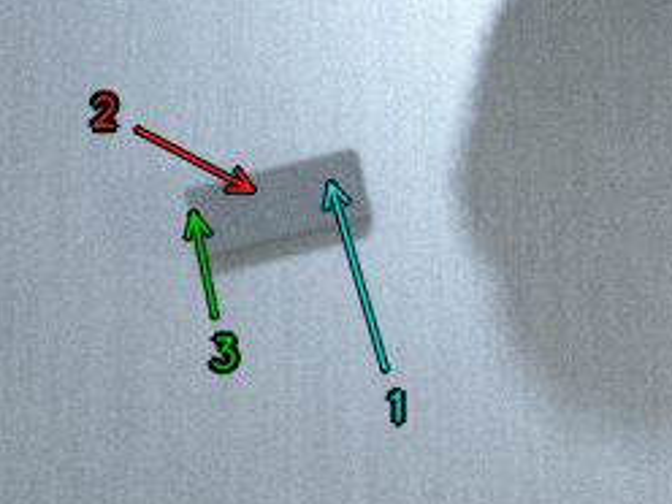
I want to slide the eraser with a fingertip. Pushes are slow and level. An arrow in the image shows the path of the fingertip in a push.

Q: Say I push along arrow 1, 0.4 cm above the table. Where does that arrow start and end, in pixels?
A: From (385, 370) to (330, 184)

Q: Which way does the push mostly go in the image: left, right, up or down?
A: up

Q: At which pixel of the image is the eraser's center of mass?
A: (280, 204)

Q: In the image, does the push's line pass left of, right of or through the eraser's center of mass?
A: Right of it

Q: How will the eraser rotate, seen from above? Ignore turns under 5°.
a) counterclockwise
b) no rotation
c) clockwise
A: a
